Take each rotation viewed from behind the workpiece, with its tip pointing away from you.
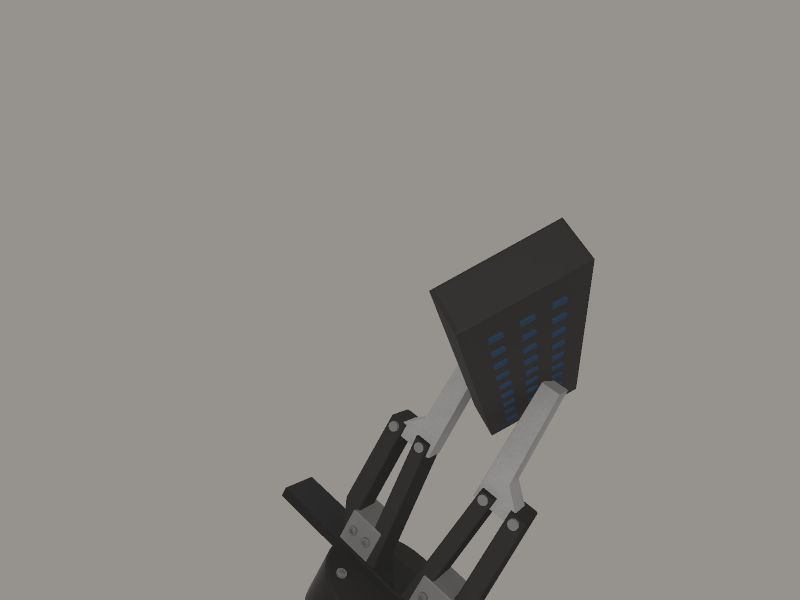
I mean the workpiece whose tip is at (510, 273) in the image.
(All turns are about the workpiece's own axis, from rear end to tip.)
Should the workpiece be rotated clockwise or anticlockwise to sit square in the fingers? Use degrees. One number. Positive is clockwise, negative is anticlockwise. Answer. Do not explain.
22.9
